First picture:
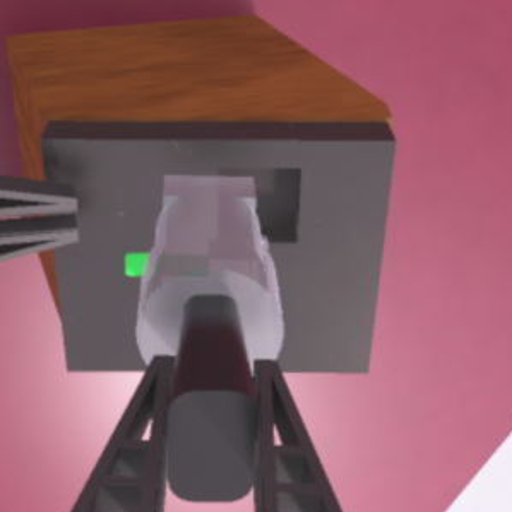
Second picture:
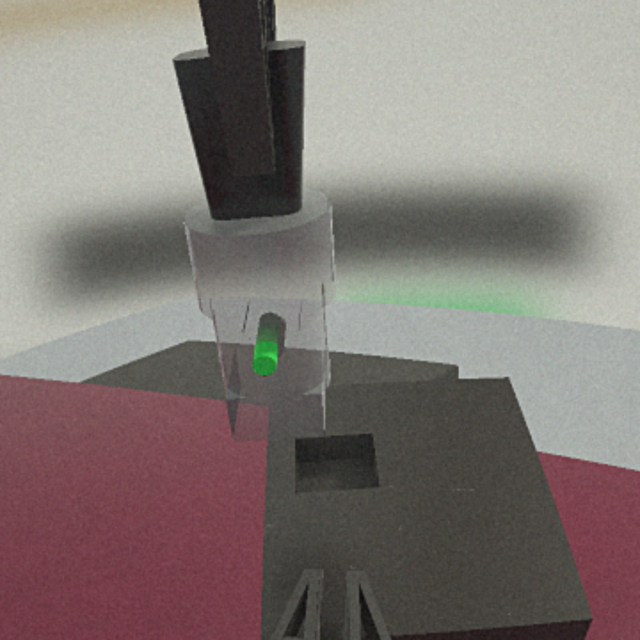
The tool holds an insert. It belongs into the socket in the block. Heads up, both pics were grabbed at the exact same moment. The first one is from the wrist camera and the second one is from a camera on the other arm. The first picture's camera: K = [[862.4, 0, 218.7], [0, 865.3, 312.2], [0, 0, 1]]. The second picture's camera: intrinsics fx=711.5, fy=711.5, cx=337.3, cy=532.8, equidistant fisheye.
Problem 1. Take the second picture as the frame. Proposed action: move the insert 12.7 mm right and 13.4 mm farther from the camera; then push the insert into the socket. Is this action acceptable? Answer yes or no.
Yes. It's already straight, so go ahead.

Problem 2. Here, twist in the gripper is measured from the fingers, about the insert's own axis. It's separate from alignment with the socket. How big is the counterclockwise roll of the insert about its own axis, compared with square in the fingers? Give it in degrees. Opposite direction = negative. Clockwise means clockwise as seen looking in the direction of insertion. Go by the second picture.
0

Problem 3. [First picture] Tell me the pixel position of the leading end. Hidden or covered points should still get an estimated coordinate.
(207,214)

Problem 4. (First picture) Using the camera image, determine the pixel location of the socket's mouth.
(258,206)

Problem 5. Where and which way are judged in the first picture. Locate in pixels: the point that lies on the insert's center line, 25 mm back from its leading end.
(208,264)

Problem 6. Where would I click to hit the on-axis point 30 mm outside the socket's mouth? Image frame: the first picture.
(262,258)

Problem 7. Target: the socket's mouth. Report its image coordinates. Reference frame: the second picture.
(335,461)

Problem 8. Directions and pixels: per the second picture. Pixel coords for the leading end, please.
(281,413)

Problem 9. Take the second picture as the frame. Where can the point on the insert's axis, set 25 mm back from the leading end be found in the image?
(270,323)

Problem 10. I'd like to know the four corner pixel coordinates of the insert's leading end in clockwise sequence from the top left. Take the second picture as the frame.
(243,391), (323,387), (323,437), (235,441)

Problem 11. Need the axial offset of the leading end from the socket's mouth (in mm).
29.6

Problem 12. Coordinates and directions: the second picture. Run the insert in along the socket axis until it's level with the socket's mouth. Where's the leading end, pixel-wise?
(292,499)

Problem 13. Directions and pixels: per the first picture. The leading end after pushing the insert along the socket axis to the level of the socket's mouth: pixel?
(209,166)
